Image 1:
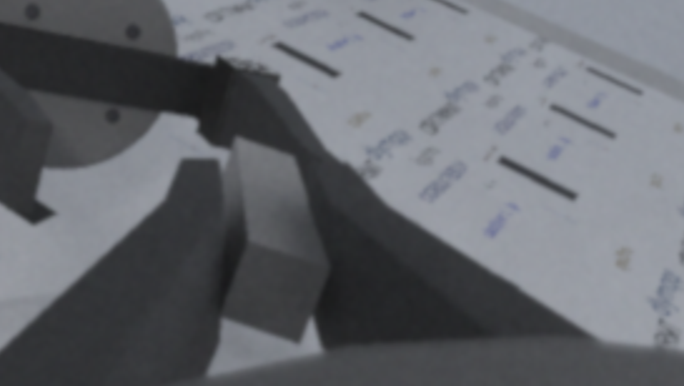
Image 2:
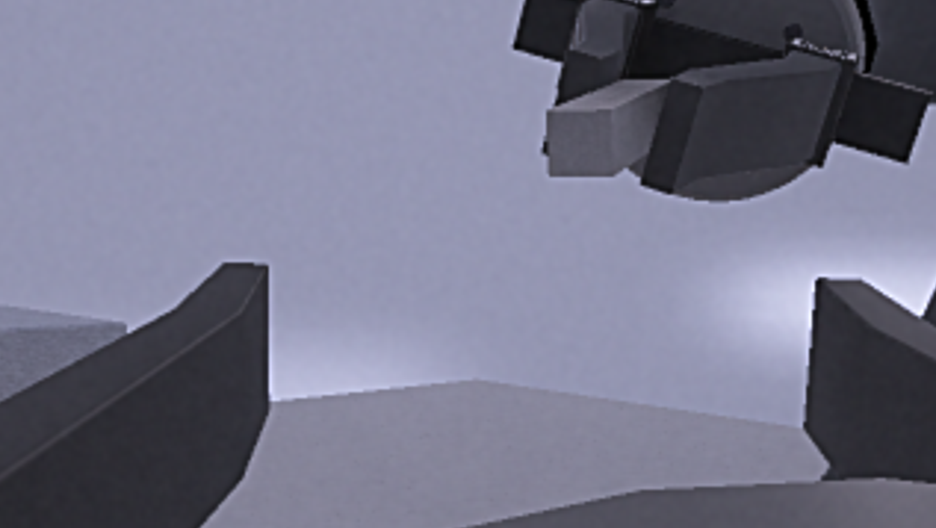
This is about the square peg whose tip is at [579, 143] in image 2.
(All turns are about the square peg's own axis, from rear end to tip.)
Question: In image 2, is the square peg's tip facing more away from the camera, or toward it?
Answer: toward
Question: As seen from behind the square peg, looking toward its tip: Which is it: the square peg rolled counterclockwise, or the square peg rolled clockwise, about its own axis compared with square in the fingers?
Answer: clockwise
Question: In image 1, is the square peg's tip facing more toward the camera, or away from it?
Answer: away
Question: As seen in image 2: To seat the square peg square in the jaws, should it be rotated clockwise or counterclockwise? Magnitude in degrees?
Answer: 18° clockwise
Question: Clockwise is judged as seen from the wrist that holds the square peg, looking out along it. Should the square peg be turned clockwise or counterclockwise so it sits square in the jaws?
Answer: counterclockwise
